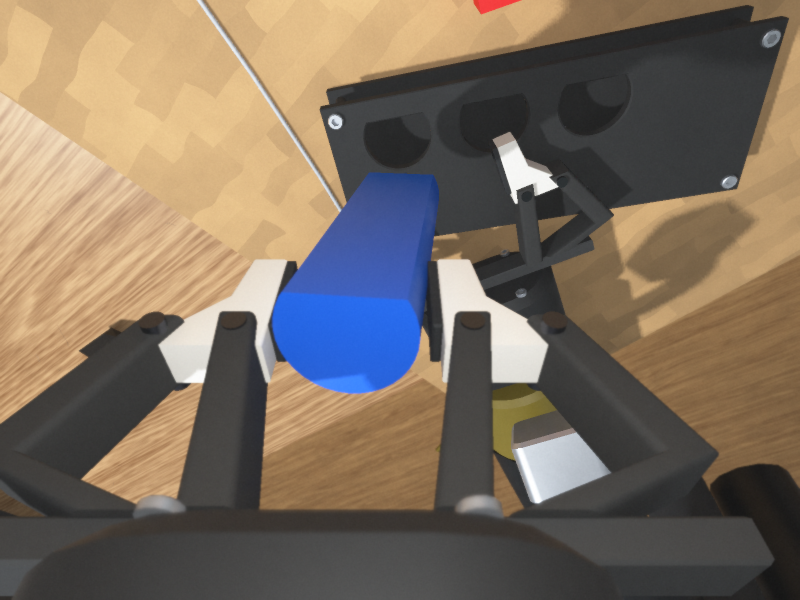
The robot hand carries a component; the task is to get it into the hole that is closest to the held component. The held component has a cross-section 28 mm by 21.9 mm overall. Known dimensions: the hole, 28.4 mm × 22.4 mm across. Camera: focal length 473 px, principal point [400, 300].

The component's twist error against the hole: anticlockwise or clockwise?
The twist error is clockwise.

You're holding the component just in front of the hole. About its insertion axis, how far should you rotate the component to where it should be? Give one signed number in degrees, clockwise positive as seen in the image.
-11°

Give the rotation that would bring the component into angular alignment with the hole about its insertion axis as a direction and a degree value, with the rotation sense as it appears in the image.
anticlockwise 11 deg

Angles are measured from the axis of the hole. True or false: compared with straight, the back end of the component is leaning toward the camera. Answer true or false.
true

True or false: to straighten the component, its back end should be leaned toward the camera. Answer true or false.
false

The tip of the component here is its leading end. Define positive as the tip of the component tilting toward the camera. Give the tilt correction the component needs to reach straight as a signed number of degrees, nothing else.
13

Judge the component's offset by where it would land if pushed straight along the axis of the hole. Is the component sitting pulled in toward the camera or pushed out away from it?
Pushed out away from the camera, 4.3 mm.

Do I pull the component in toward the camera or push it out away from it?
Pull it in toward the camera, 4.3 mm.

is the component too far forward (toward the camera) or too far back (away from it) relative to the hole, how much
too far back, 4.3 mm

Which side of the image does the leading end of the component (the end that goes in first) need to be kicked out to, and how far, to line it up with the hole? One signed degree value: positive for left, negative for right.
6°

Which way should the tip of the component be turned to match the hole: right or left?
Left

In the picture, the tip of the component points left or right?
right

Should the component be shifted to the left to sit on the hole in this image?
Yes
